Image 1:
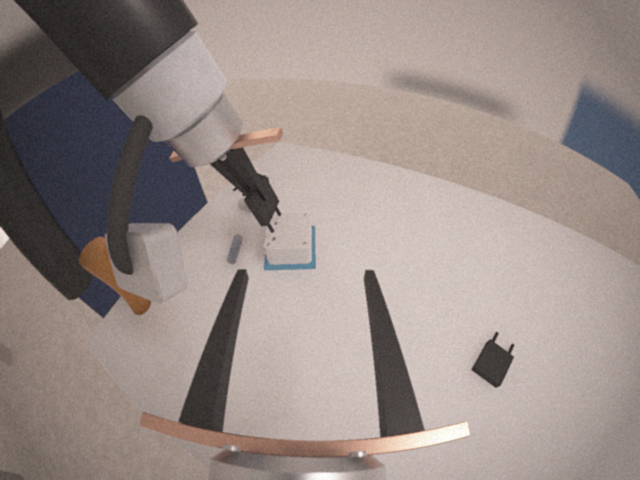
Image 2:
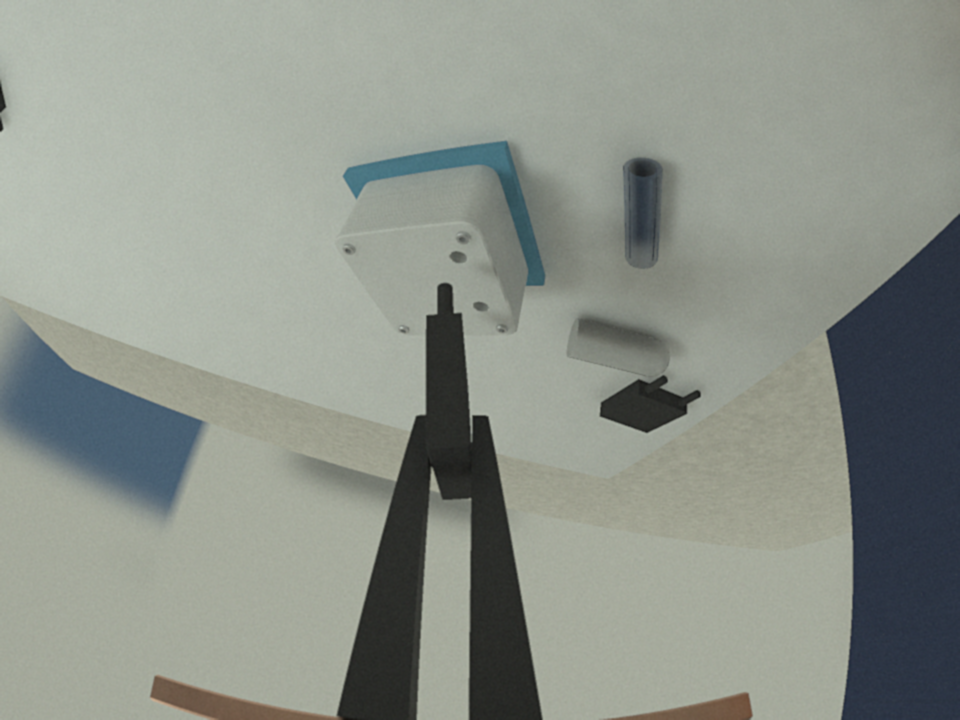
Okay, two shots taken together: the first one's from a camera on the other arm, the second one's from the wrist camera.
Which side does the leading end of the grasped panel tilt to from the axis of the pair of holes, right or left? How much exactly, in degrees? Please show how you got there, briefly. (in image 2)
Leading end at (448, 314)
50 mm back along its center line: (453, 465)
If it were straight, that would be at (405, 467)
The difference has a component of 45.3 px right
At about 3.89 px/mm, that's 45.3 / 3.89 = 11.6 mm
Its back end leans asin(11.6 / 50) = 13° that way, so its leading end points left
=> left, 13 degrees
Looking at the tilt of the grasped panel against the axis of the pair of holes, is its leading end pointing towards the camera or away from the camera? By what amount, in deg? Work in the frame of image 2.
away, 8 degrees
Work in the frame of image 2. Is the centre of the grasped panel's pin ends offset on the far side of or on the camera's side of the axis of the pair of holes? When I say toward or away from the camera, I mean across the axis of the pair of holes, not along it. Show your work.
Image 2: leading end at (448, 314), pair of holes at (470, 283)
Image 1: leading end at (276, 223), pair of holes at (274, 230)
Let g be the gap along the axis, d the offset away from image 2's camera, and s the offset to the right in image 2
s ≈ -4.2 mm
In image 2 it looks 10.8 mm out along the axis: 0.79 g + 0.62 d + 0.01 s = 10.8
In image 1 it looks 4.2 mm across the axis (right is positive): 0.68 d - 0.74 s = 4.2
Solving: g = 12.5 mm, d = 1.6 mm
=> far side
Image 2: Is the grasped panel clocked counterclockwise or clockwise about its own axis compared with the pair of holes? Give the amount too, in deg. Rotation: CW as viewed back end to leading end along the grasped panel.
clockwise, 15 degrees
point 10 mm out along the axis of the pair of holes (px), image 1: (273, 224)
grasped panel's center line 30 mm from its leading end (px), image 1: (264, 203)
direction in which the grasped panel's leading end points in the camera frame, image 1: [0.30, 0.62, 0.72]
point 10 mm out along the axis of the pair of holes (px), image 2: (463, 308)
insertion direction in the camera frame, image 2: [0.19, -0.85, 0.49]
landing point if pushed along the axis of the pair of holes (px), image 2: (457, 283)
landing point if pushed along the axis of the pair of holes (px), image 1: (278, 231)
